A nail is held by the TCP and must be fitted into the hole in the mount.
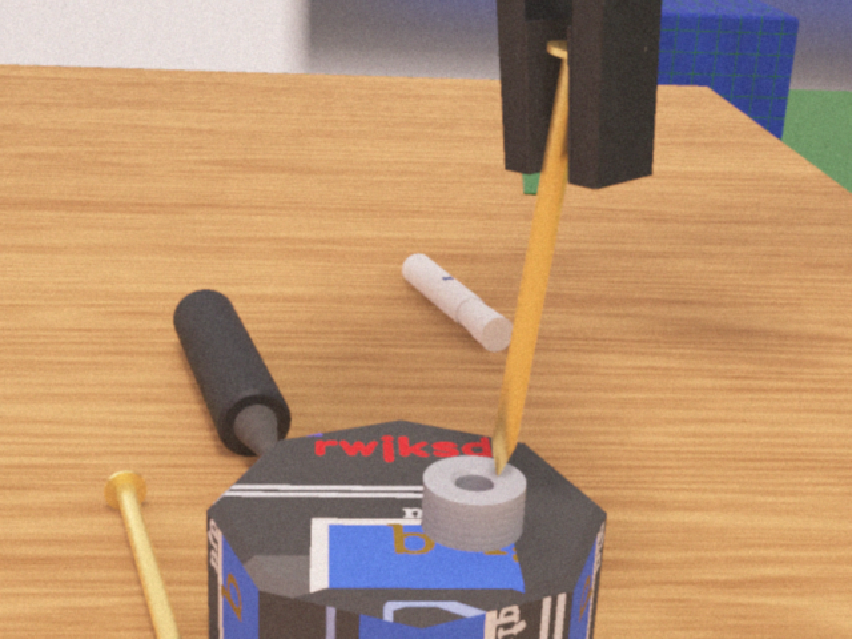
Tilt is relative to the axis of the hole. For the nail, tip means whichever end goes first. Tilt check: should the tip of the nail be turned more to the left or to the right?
right
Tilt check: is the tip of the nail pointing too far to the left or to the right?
left
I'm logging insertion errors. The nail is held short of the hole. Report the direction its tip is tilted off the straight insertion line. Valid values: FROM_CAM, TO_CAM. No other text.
FROM_CAM
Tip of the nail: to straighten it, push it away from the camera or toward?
Toward
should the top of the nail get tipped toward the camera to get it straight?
no
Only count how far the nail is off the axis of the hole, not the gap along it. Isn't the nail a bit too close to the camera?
No
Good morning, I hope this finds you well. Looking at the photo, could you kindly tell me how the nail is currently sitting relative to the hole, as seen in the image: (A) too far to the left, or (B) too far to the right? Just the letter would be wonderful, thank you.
B
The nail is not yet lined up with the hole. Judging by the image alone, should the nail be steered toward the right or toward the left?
Toward the left
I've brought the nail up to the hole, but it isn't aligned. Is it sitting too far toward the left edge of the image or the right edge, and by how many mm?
The right edge, 3.9 mm
